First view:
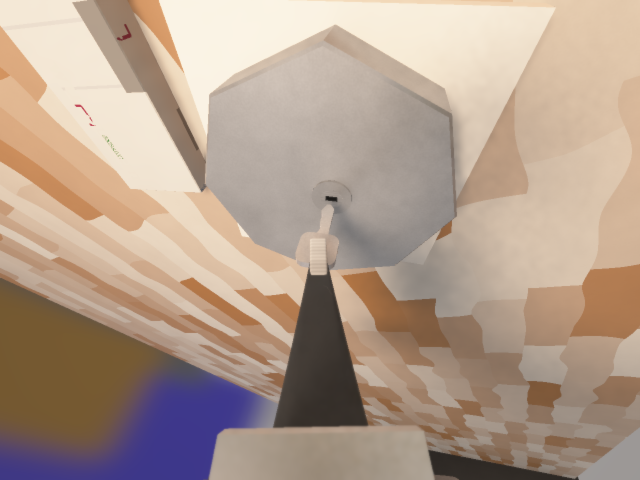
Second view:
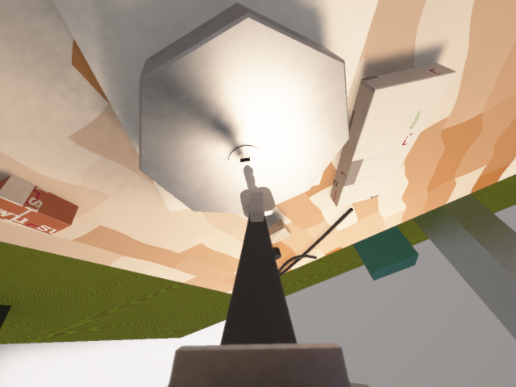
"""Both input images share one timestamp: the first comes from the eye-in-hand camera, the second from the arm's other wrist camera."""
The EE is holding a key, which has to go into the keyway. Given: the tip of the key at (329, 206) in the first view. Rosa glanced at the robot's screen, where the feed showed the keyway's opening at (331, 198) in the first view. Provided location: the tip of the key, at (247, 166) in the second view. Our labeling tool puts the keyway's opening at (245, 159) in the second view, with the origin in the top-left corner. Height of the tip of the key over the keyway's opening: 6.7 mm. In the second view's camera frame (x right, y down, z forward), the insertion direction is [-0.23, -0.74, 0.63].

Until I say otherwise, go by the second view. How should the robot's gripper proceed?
It's lined up and straight, so guide it straight in.
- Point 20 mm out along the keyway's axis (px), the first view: (324, 224)
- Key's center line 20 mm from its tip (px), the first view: (321, 233)
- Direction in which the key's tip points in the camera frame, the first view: [0.20, -0.74, 0.64]
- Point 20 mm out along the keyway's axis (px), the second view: (251, 180)
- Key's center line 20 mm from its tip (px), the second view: (253, 188)
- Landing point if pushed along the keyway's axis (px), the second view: (245, 160)
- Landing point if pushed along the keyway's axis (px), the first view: (331, 198)
